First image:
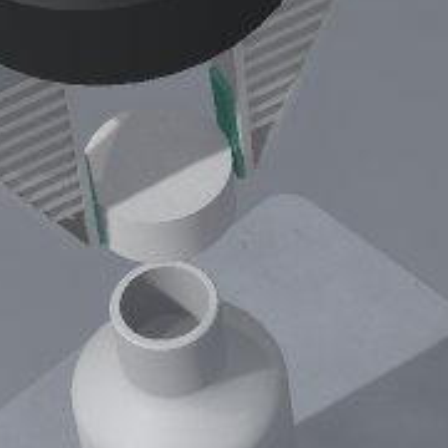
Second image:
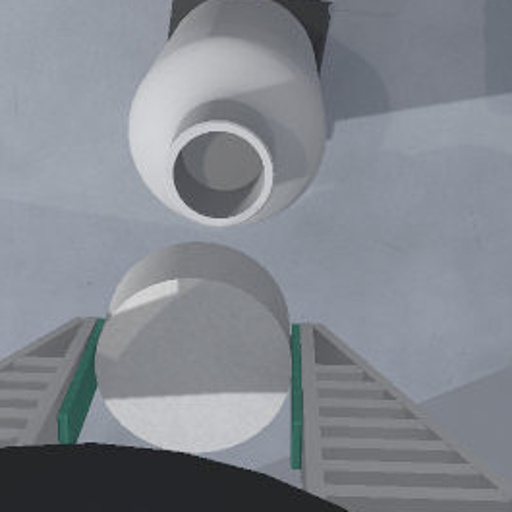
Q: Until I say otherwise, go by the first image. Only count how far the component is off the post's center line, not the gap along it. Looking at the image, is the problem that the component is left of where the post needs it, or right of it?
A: It's right of it.
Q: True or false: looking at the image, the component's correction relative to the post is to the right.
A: False
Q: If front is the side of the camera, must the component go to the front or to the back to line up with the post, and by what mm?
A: To the back, 9.3 mm.
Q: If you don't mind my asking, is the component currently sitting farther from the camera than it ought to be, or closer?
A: closer
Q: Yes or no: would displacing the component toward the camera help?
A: No
